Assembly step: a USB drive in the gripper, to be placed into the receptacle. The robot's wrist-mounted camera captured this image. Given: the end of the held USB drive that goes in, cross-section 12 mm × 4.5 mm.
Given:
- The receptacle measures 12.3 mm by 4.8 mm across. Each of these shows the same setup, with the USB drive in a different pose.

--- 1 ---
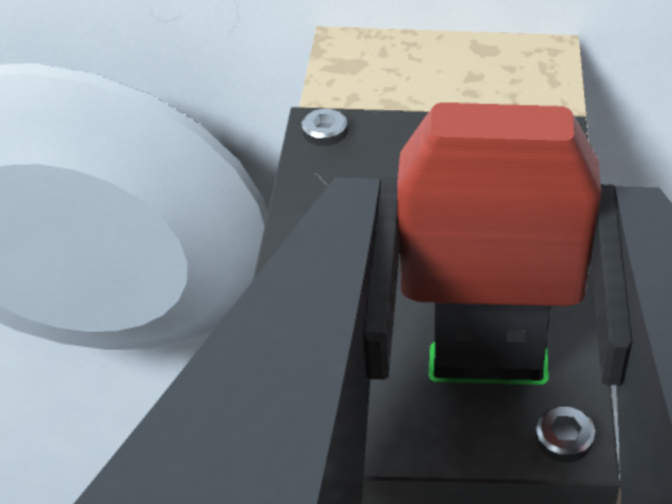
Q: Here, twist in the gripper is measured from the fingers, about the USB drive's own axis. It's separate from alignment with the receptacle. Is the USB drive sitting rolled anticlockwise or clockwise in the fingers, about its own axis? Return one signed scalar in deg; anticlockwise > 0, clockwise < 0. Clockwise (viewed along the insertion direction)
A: 0
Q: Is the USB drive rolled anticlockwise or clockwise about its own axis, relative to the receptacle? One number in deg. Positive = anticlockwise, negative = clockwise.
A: 0
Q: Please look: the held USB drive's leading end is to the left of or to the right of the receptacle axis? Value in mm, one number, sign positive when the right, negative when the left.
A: 0
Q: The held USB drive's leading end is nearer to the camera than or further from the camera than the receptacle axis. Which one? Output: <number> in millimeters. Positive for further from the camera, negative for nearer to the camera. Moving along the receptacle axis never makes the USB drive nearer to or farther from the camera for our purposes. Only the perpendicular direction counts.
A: 0
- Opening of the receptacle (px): [488, 362]

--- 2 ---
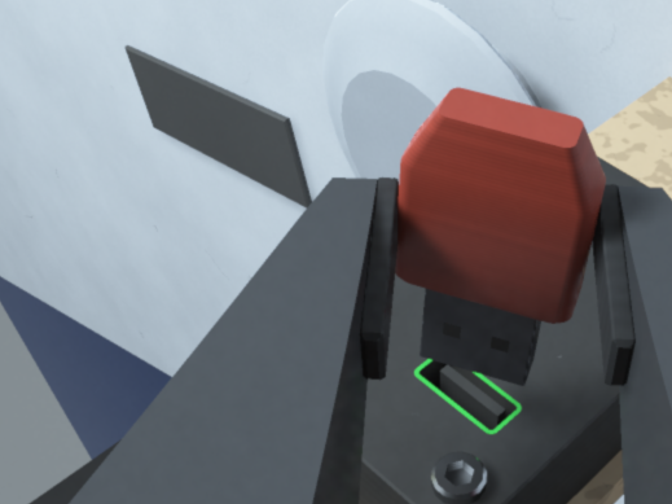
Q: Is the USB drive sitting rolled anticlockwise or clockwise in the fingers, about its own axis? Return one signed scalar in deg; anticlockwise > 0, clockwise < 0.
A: -16
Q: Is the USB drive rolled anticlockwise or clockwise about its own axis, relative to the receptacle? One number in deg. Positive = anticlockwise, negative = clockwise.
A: 27
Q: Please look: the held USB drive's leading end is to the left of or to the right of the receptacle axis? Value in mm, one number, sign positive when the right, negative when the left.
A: 1
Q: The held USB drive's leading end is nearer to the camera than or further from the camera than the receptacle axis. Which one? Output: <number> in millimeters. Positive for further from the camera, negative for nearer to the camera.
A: -3
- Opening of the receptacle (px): [467, 390]
